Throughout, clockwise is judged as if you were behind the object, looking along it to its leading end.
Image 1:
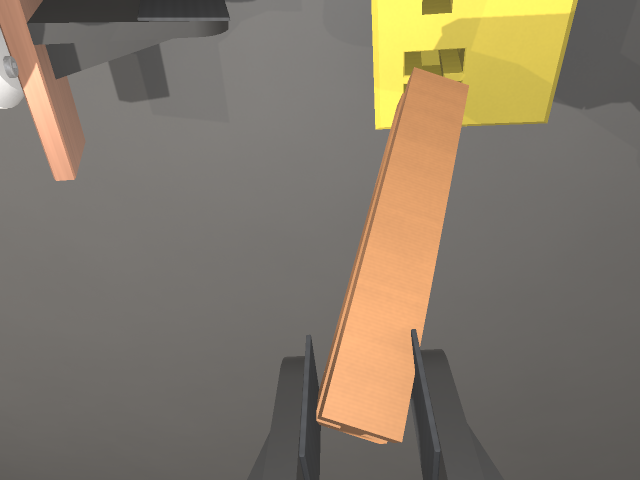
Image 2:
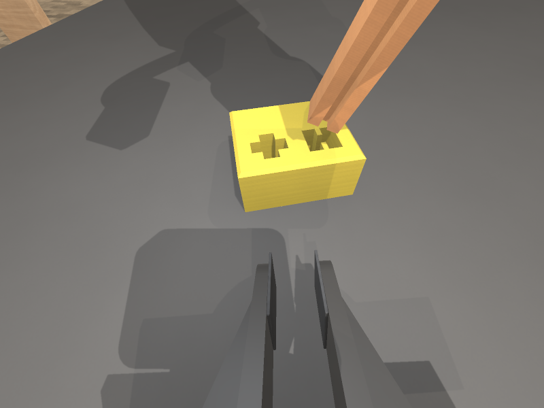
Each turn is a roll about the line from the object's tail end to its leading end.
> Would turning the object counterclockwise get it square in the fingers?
yes
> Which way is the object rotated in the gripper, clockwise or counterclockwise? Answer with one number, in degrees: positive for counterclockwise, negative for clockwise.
-15
